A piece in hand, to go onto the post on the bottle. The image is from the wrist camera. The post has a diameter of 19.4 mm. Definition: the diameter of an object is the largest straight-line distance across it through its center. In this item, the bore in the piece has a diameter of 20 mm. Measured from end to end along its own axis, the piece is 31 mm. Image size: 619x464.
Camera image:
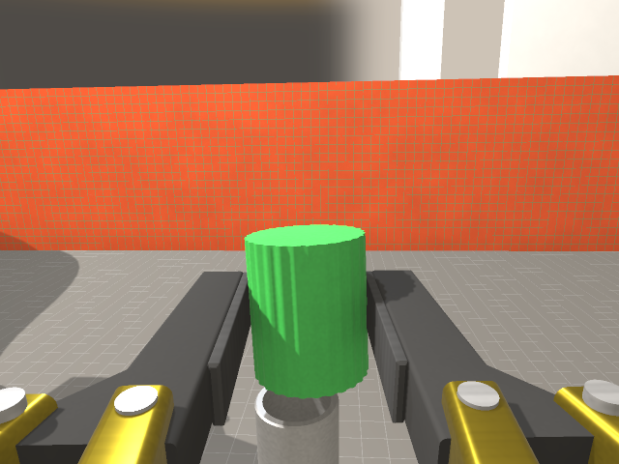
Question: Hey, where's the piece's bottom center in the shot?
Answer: (311, 367)
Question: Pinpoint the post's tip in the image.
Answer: (296, 398)
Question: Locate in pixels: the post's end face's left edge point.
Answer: (254, 400)
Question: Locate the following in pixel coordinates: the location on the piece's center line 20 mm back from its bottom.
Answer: (307, 281)
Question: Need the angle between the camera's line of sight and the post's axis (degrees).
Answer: 54
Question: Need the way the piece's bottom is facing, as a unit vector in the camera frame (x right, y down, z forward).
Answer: [0.05, 0.98, 0.18]
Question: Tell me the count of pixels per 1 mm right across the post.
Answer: 4.3
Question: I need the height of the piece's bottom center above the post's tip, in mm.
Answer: 8.1
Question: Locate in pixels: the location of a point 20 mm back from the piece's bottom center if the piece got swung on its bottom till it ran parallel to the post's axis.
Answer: (309, 283)
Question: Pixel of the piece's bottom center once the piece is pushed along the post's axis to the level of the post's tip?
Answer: (312, 398)
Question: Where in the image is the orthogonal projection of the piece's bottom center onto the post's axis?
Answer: (295, 367)
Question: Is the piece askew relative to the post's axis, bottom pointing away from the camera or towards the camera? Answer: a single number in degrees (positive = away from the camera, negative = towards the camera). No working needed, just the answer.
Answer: -4
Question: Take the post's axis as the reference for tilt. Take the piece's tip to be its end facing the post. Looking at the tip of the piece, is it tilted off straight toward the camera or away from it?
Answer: Toward
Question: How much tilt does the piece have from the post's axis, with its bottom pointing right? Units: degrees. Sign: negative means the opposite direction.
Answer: 2
